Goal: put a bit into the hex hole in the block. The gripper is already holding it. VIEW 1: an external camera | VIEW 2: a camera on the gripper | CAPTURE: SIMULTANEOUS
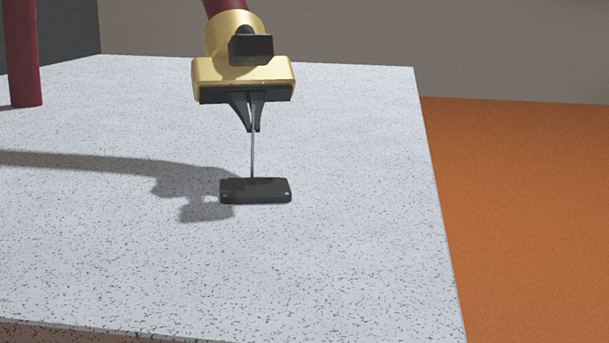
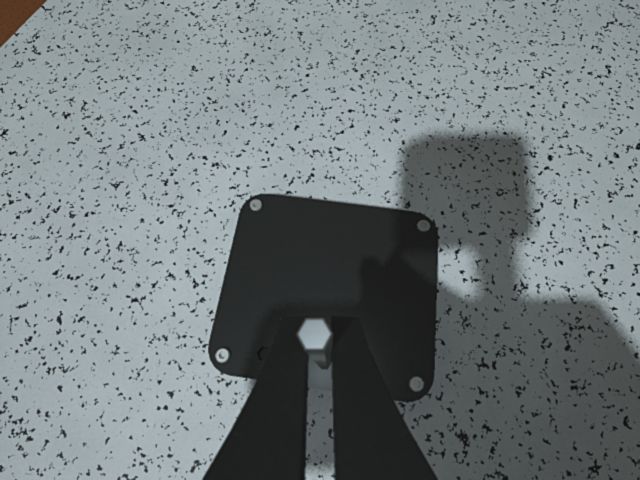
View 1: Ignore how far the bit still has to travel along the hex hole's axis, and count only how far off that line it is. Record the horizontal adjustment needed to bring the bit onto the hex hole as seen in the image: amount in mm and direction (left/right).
18.9 mm right
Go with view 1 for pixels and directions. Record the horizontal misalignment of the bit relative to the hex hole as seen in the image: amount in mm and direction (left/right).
18.9 mm left
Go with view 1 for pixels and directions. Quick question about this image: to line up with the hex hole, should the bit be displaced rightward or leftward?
It should be displaced rightward.
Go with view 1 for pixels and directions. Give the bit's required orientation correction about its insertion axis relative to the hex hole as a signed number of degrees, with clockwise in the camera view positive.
8°
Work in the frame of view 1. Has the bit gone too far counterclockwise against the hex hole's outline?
Yes
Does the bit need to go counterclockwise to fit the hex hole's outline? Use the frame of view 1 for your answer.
No
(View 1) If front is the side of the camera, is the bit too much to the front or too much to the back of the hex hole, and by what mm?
Too much to the front, 0.9 mm.
